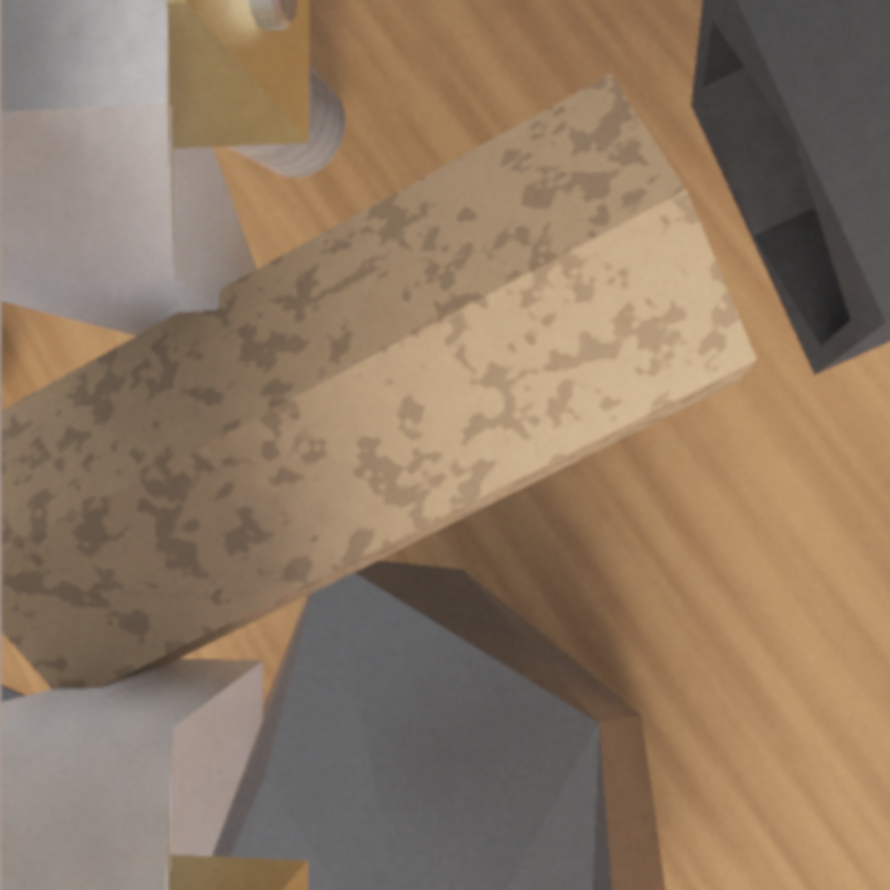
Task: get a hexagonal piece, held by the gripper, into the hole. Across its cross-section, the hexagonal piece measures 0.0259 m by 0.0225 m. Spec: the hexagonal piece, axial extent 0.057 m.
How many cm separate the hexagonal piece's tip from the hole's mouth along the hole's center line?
0.72 cm
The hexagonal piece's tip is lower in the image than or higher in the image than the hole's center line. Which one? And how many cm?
0.00 cm
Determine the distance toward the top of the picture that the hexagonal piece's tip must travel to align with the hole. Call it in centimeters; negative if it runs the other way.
0.00
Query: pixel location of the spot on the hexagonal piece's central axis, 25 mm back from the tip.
(388, 389)
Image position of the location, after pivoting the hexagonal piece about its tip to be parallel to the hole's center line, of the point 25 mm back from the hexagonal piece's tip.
(382, 377)
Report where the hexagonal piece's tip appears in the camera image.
(680, 236)
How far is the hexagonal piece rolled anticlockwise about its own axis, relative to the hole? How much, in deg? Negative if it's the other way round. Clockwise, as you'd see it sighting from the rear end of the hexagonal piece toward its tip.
0
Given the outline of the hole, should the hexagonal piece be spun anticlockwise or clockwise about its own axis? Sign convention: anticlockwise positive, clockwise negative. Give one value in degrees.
0
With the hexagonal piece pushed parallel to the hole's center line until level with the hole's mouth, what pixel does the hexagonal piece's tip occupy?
(770, 194)
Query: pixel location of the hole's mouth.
(770, 194)
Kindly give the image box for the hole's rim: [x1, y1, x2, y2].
[703, 28, 846, 343]
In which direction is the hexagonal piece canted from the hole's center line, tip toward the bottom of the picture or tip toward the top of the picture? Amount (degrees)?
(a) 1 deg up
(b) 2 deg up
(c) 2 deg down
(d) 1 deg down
b
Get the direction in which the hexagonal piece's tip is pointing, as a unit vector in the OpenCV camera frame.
[0.89, -0.44, -0.15]
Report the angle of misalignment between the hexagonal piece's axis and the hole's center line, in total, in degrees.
2
